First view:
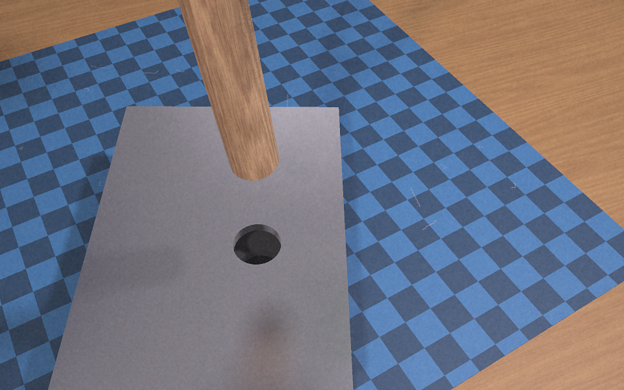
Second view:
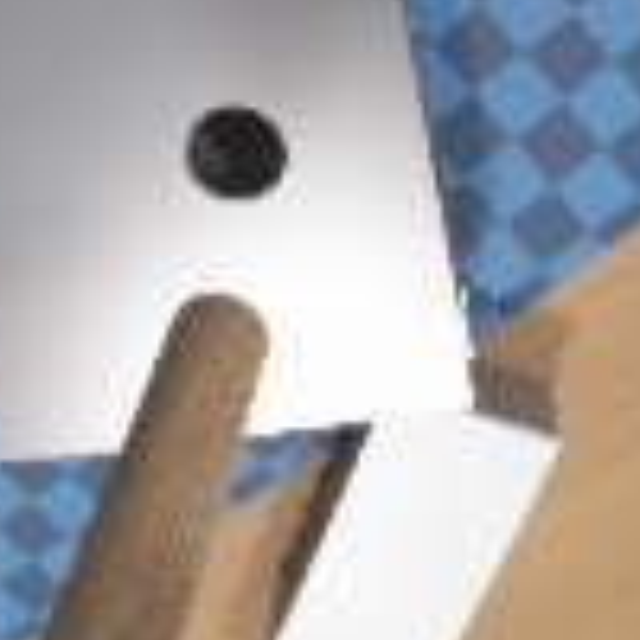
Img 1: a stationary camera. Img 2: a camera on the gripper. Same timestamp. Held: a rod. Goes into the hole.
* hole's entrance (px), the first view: (257, 243)
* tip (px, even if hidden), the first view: (255, 164)
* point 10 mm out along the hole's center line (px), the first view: (255, 228)
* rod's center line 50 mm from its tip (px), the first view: (220, 28)
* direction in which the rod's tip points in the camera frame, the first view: [0.08, 0.55, 0.83]
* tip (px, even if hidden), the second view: (223, 326)
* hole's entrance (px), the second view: (235, 155)
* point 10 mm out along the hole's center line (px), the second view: (228, 177)
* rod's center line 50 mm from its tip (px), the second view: (135, 574)
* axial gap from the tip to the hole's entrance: 50.5 mm
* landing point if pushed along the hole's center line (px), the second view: (259, 185)
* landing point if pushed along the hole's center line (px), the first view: (264, 258)

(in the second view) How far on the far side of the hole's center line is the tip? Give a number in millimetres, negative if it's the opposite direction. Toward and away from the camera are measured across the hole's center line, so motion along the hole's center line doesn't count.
4.1

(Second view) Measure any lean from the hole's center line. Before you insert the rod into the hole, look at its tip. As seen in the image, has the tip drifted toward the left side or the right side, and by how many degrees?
The right side, 2 degrees

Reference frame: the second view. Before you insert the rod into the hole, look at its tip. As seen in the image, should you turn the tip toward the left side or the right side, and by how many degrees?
The left side, 2 degrees

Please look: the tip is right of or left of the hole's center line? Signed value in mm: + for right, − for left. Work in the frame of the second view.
5.3

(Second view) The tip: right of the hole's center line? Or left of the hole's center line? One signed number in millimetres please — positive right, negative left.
5.3

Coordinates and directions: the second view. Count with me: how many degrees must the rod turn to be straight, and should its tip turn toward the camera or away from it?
7 degrees, away from the camera.

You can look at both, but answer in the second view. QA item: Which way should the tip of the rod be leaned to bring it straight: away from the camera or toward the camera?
The tip should be leaned 7° away from the camera.
